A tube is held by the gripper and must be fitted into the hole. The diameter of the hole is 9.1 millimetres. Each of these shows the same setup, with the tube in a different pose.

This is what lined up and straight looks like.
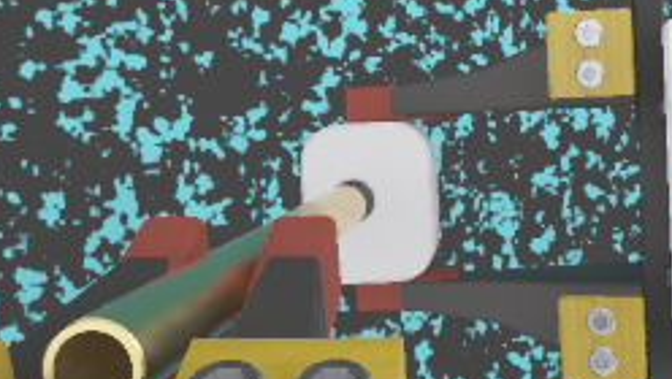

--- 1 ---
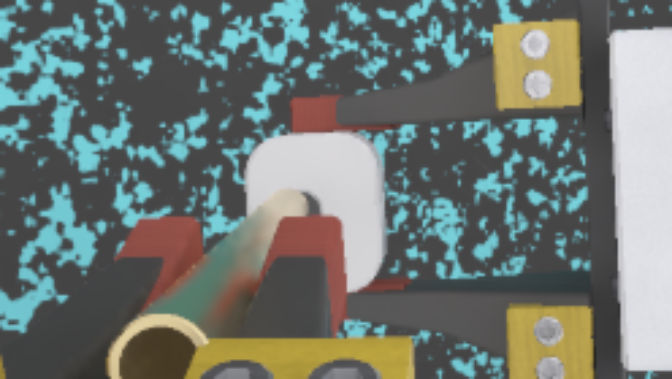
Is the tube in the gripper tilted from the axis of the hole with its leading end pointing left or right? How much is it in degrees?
Left, 4°
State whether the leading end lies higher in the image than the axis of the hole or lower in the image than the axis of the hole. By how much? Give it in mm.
Higher, 1.7 mm

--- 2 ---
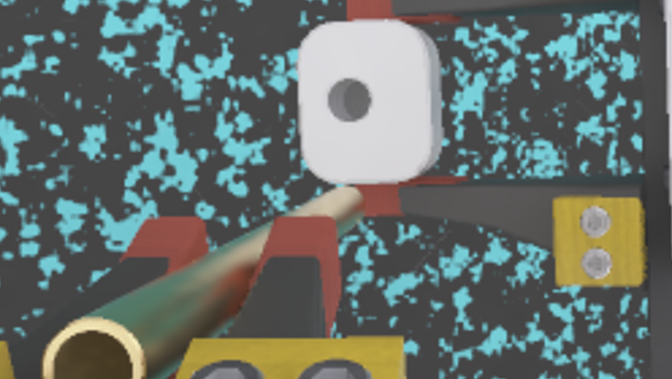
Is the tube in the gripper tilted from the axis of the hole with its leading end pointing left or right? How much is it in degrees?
Left, 5°
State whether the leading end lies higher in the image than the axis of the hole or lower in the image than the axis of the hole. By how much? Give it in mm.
Lower, 21.2 mm

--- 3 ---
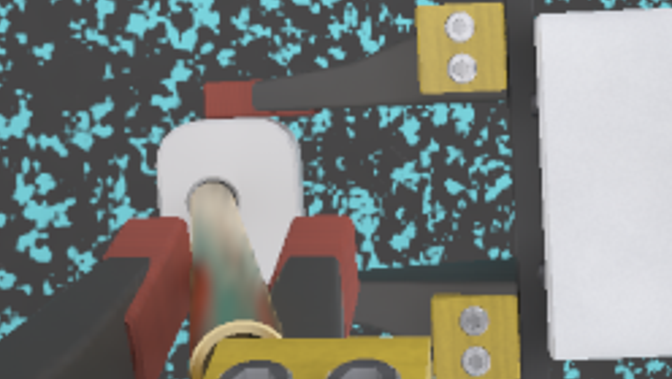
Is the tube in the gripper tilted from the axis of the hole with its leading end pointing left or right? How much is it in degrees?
Left, 8°
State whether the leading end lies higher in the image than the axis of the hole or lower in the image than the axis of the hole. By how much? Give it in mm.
0.0 mm

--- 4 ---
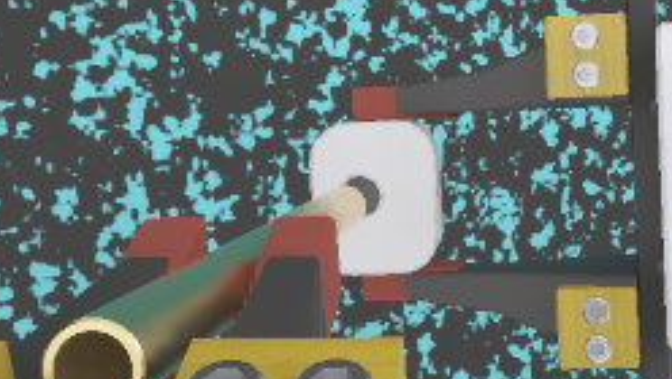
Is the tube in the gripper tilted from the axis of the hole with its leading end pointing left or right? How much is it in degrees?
0°
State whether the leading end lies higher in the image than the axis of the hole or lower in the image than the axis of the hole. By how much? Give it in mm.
0.0 mm

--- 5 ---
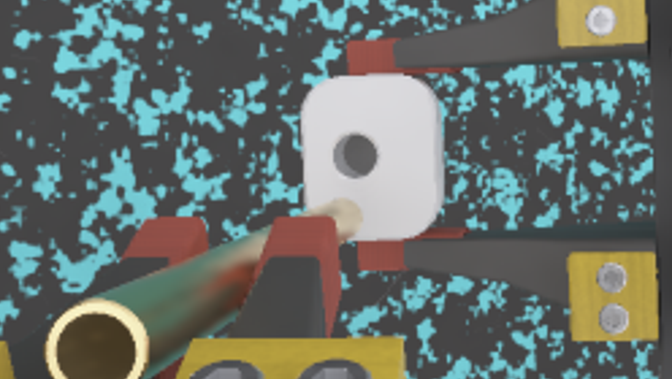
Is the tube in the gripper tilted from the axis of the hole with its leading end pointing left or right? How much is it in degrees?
0°
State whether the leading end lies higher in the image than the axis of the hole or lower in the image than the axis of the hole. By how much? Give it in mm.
Lower, 12.4 mm

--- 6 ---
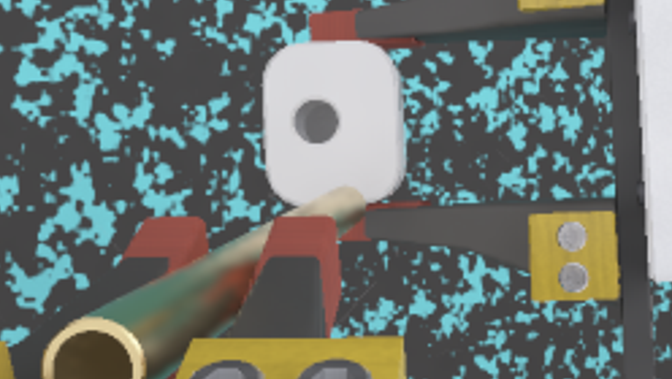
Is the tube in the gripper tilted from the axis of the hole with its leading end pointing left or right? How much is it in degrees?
Right, 2°
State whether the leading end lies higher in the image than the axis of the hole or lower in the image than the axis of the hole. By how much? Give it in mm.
Lower, 17.2 mm

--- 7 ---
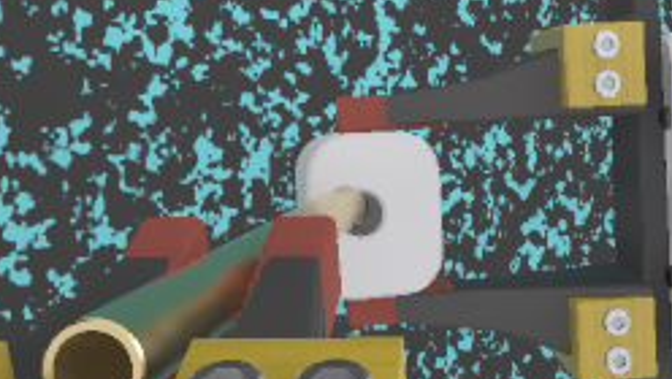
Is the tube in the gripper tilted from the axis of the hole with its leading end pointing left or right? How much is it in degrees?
Right, 18°
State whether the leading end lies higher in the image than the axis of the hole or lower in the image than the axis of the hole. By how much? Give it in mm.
Higher, 1.9 mm
